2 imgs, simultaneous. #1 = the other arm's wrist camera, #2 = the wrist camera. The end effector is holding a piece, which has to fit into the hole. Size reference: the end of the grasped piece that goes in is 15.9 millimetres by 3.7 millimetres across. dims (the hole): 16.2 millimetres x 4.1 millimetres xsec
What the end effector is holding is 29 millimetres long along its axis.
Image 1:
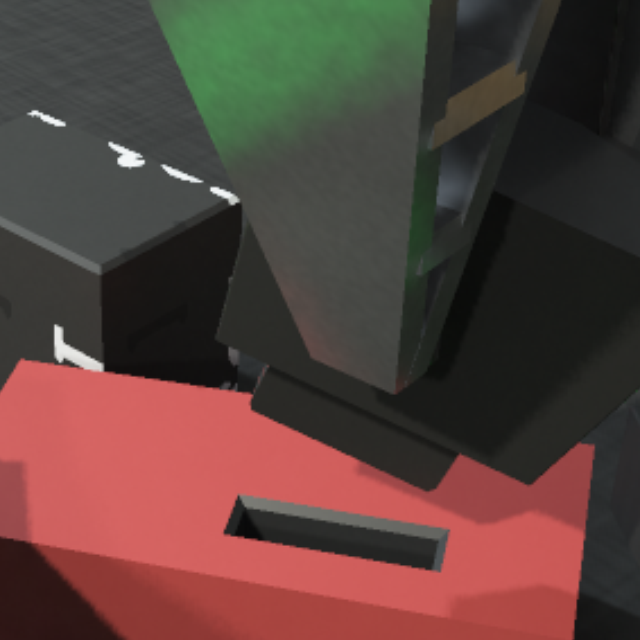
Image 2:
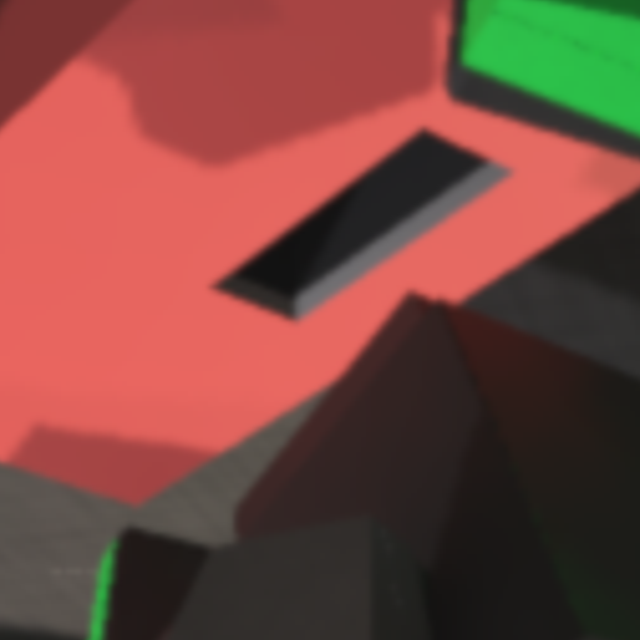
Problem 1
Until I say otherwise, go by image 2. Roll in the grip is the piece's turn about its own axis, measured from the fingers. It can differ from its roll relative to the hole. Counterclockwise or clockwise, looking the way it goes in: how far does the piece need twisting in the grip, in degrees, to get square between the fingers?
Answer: clockwise, 25 degrees
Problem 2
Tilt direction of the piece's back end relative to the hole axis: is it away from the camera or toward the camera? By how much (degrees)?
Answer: Toward, 17 deg
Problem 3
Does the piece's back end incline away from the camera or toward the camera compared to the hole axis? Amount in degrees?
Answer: Toward, 17 deg
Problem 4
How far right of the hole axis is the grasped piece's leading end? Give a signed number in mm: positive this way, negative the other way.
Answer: 0
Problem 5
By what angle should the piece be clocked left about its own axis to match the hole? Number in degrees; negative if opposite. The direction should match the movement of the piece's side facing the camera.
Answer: -1
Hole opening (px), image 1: x=336, y=531
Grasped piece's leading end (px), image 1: x=342, y=438
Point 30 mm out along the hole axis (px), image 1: x=359, y=209
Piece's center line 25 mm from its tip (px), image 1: x=492, y=187
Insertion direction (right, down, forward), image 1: [0.04, 0.81, 0.58]
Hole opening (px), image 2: x=354, y=232
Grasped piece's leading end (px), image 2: x=348, y=413
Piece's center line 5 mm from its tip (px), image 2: x=368, y=491
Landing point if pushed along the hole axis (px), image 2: x=354, y=232
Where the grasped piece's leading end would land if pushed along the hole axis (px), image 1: x=336, y=531
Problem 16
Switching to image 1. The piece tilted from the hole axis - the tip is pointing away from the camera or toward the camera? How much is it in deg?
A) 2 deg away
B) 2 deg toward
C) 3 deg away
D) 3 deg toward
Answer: C
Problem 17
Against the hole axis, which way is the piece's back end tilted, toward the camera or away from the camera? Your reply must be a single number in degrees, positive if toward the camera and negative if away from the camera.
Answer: +3
